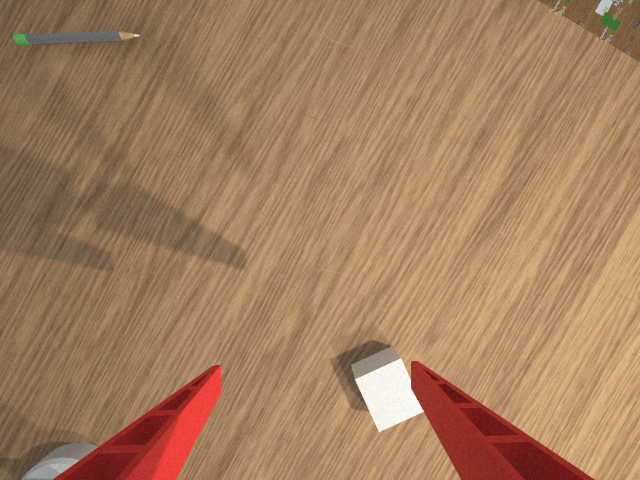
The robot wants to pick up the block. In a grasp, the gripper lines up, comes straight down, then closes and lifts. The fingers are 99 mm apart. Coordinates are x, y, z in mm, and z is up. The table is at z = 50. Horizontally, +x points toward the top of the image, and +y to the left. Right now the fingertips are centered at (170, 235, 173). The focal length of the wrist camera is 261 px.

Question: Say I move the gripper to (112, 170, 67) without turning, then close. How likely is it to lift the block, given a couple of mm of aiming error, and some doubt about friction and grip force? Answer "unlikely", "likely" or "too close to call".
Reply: likely

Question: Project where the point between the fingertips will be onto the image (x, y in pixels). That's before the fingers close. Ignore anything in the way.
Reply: (385, 374)
